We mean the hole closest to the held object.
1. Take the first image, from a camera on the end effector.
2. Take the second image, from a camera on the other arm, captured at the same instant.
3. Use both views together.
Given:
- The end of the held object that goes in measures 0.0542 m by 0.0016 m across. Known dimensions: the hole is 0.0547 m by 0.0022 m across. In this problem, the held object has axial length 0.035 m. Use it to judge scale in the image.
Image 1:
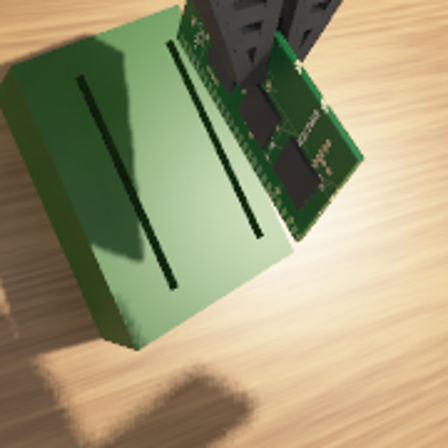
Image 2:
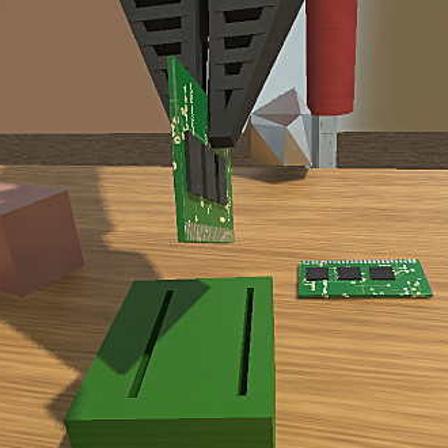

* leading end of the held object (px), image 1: (234, 131)
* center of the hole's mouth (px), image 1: (213, 137)
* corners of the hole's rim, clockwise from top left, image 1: (165, 42), (172, 40), (263, 234), (256, 239)
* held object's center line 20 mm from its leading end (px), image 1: (256, 79)
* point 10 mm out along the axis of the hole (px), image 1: (230, 131)
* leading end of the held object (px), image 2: (211, 243)
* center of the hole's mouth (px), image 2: (246, 333)
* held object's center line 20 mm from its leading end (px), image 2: (207, 159)
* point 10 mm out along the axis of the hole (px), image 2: (244, 300)
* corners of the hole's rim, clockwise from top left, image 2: (246, 288), (253, 288), (246, 395), (237, 395)
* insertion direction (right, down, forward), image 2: [0.06, 0.86, 0.51]
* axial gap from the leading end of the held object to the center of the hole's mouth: 26 mm
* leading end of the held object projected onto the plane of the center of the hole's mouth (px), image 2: (220, 333)
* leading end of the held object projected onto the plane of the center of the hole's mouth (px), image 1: (190, 149)
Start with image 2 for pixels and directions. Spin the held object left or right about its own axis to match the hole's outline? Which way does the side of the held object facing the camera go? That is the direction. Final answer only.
right
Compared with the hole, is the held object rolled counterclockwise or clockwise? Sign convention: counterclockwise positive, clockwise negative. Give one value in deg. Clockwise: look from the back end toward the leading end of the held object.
-5
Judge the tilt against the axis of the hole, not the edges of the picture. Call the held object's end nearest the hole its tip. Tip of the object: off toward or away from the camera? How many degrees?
Toward, 22°
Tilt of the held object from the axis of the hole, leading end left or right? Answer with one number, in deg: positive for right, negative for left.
-2
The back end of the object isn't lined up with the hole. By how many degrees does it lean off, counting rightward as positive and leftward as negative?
+2°
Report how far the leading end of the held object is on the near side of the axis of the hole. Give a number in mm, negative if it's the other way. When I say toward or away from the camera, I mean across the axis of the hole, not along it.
-1
